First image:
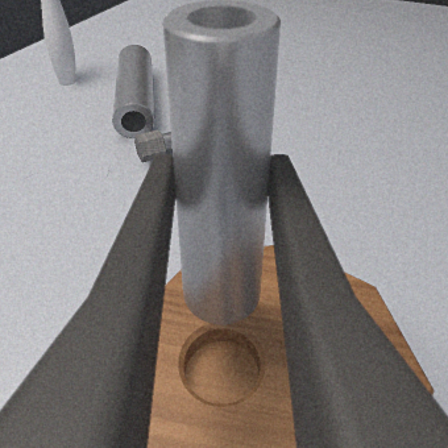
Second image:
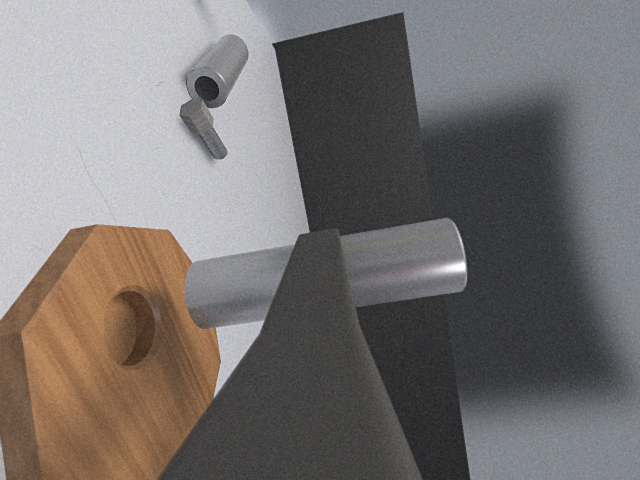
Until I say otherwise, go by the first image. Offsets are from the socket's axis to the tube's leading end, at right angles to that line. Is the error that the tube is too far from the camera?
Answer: Yes
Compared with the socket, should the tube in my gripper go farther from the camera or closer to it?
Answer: It should go closer to the camera.
